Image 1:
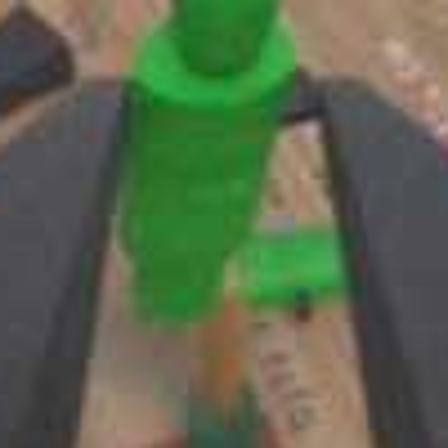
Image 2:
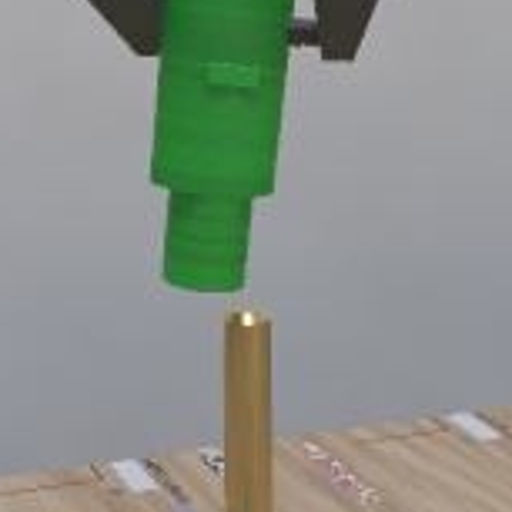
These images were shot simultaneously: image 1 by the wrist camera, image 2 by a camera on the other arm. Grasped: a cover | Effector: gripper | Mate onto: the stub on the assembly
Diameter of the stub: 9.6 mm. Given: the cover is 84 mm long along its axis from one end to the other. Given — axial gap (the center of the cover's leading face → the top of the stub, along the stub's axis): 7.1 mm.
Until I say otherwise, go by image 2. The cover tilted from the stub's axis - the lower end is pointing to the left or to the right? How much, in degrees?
7° left
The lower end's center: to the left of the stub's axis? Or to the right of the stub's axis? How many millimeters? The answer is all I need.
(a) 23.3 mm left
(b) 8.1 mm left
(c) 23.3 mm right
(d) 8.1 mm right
b
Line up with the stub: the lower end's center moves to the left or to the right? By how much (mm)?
8.1 mm right
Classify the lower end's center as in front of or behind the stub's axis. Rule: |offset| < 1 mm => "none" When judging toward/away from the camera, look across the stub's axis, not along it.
In front
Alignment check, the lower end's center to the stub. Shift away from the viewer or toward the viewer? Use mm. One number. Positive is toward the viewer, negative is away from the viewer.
-6.2
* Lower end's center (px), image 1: (177, 282)
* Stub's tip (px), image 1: (220, 266)
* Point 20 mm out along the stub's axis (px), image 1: (219, 205)
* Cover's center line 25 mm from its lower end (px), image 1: (190, 201)
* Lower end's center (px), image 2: (202, 281)
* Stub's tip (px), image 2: (246, 309)
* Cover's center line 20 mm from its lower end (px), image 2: (213, 176)
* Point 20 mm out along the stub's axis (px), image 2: (244, 207)
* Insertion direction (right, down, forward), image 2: [-0.02, 0.93, 0.38]
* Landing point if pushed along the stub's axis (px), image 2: (203, 318)
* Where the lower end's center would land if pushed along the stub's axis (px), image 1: (178, 303)
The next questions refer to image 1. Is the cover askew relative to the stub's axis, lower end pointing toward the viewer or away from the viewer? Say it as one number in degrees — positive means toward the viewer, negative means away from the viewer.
0
